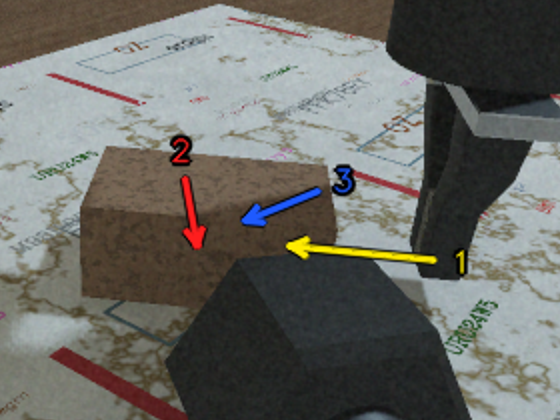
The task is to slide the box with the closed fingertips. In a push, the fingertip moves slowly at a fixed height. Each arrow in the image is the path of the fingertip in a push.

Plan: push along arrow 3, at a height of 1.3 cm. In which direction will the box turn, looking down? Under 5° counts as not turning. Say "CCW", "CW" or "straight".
CW
